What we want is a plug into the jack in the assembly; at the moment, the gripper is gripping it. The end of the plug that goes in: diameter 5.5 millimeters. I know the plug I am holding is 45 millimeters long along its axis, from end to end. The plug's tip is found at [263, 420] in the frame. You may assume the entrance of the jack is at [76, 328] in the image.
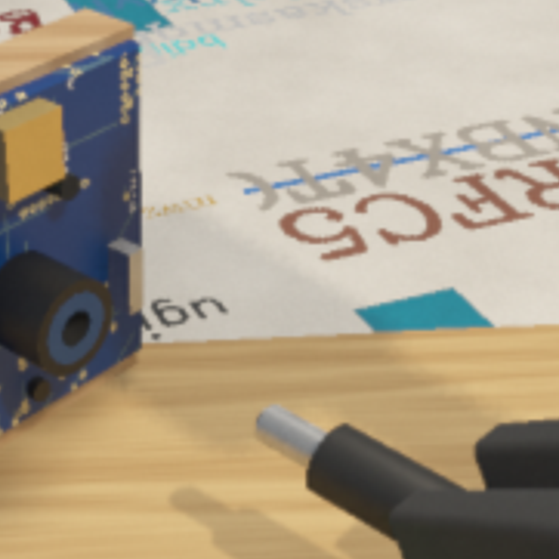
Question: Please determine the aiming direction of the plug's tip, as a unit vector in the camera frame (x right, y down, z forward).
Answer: [-0.71, -0.45, 0.54]
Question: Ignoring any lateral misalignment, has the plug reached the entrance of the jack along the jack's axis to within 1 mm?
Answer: no
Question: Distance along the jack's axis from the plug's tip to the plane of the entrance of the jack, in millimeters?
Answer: 32.9 mm
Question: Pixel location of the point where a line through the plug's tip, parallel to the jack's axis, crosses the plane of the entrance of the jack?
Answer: [88, 327]
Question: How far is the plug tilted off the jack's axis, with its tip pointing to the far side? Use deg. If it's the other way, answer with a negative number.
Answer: -2
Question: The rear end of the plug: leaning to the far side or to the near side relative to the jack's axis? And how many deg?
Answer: 2 deg to the far side
